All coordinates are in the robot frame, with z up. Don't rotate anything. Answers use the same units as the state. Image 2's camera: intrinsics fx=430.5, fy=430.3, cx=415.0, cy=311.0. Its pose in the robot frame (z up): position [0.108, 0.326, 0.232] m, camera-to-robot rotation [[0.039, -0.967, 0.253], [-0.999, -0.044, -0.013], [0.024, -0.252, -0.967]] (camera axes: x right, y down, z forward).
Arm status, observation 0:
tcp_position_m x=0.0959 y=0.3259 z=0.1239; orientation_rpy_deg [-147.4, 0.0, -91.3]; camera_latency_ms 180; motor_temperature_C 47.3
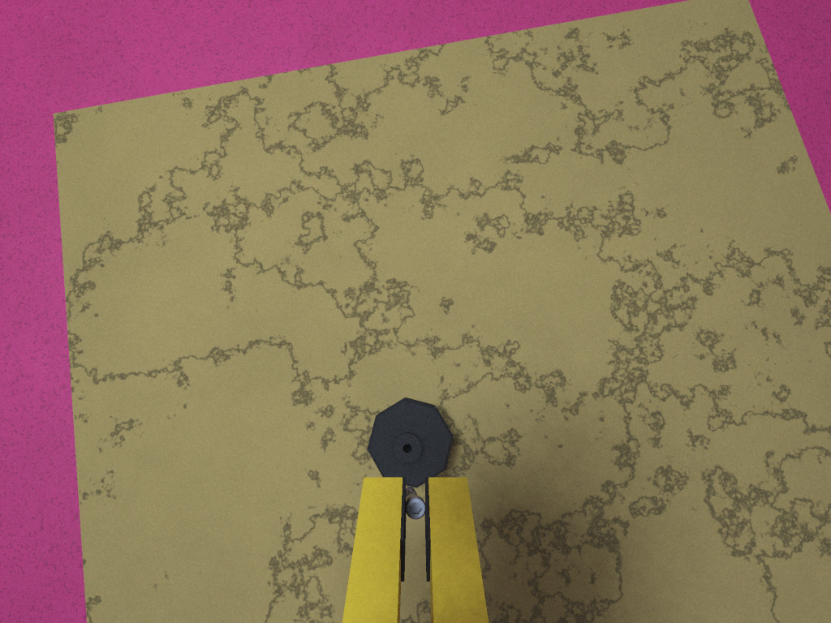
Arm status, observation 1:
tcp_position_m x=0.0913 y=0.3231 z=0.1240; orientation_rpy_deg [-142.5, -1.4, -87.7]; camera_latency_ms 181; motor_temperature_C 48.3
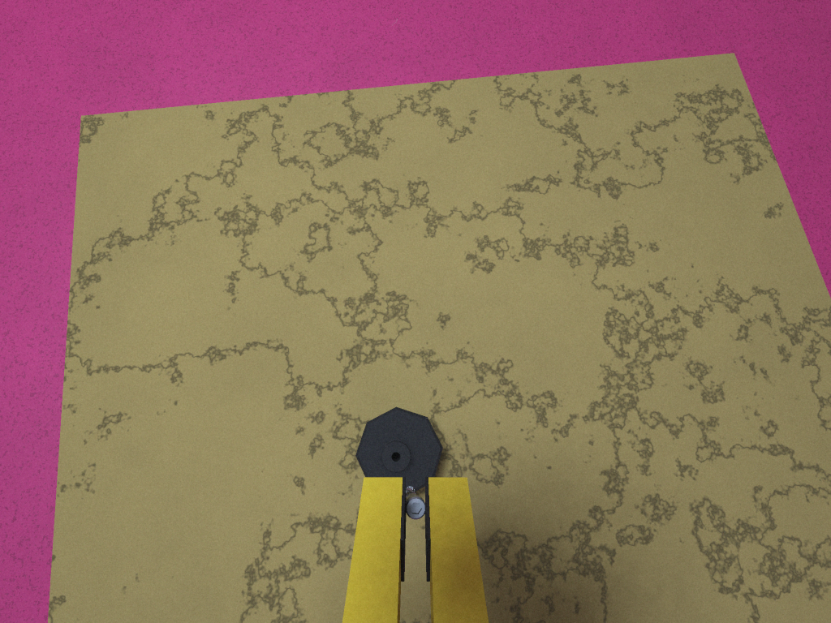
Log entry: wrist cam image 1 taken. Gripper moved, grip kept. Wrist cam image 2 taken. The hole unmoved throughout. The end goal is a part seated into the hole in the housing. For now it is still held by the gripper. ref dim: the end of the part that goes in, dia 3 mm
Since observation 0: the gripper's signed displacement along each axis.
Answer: x=-0.0046 y=-0.0028 z=0.0001

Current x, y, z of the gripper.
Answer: x=0.0913 y=0.3231 z=0.1240
